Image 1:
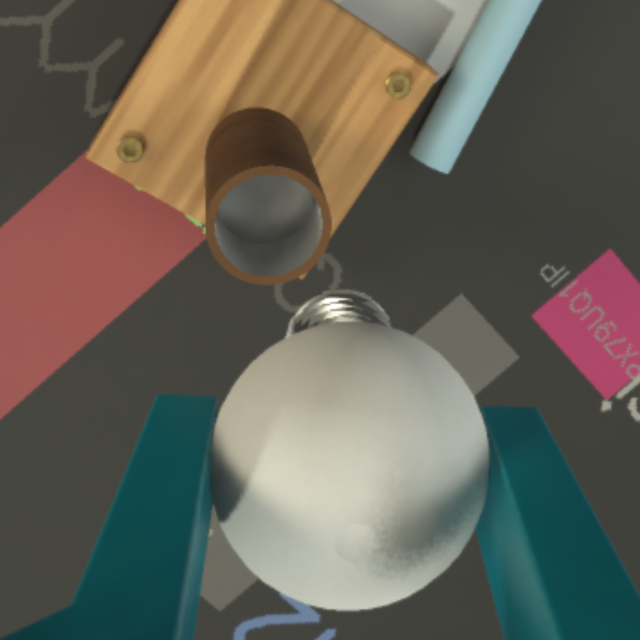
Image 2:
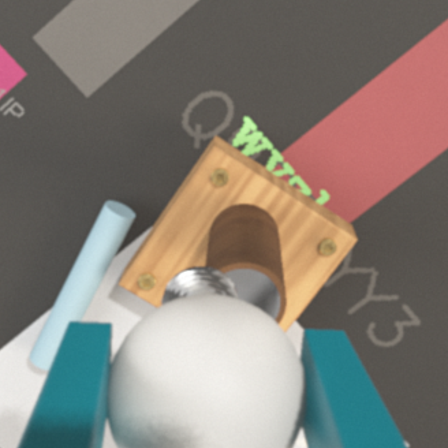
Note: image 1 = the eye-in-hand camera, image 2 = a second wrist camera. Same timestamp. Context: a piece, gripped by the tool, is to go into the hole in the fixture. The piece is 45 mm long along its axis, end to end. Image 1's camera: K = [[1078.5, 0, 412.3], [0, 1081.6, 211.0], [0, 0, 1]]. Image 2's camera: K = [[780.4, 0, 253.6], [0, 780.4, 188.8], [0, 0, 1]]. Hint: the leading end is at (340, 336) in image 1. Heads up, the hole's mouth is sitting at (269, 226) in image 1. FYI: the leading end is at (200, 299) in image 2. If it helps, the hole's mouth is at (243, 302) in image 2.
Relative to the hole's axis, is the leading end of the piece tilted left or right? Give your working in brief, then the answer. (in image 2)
Leading end at (200, 299)
30 mm back along its center line: (206, 390)
If it were straight, that would be at (188, 390)
The difference has a component of 18.1 px right
At about 6.96 px/mm, that's 18.1 / 6.96 = 2.6 mm
Its back end leans asin(2.6 / 30) = 5° that way, so its leading end points left
=> Left

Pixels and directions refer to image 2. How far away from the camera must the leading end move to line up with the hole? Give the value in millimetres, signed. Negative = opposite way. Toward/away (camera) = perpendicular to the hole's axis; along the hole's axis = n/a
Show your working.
Image 2: leading end at (200, 299), hole at (243, 302)
Image 1: leading end at (340, 336), hole at (269, 226)
Let g be the gap along the axis, d the offset away from image 2's camera, and s the offset to the right in image 2
s ≈ -8.4 mm
In image 2 it looks -0.5 mm out along the axis: 0.43 g + 0.9 d + 0.05 s = -0.5
In image 1 it looks 15.6 mm out along the axis: 0.32 g - 0.93 d - 0.19 s = 15.6
Solving: g = 18.2 mm, d = -8.8 mm
=> 8.8
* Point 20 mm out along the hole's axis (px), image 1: (278, 277)
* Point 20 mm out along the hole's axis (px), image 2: (243, 350)
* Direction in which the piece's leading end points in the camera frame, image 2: [-0.10, -0.30, 0.95]
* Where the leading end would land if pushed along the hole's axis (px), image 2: (205, 260)
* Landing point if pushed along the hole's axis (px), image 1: (325, 284)

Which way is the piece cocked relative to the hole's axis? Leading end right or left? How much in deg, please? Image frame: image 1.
Right, 5°

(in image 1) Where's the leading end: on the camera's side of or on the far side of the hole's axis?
Far side

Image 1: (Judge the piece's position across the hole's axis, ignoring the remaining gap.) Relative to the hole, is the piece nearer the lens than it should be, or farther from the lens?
Farther

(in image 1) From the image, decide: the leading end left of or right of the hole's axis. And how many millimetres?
Right, 5.9 mm
